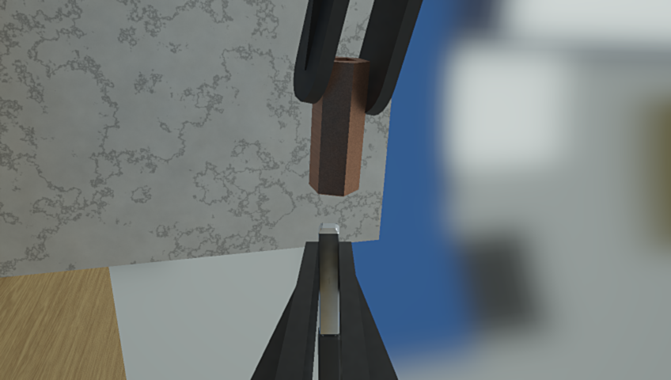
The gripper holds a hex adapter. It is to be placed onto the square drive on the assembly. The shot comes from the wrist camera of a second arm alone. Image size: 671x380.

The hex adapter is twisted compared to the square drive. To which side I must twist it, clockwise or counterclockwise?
Clockwise

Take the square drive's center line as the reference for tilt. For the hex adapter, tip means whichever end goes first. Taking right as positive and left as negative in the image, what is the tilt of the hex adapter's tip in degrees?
-4°

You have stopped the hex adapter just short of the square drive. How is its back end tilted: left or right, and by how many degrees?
Right, 4°

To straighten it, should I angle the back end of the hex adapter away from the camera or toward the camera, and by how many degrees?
Away from the camera, 5 degrees

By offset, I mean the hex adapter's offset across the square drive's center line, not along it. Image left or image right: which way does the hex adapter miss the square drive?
Image right

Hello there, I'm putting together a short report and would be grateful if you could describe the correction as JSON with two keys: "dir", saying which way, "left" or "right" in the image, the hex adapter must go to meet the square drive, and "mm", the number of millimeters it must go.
{"dir": "left", "mm": 1.5}
